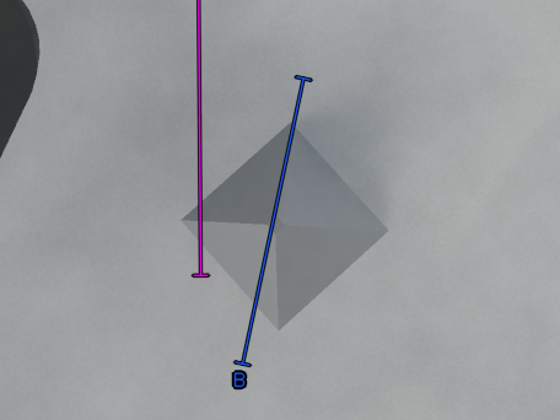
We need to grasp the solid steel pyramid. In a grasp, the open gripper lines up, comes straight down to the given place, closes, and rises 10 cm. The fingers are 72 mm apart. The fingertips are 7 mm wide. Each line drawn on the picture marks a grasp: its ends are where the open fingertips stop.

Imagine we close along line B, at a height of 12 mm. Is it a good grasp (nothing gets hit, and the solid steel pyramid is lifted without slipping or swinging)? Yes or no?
No
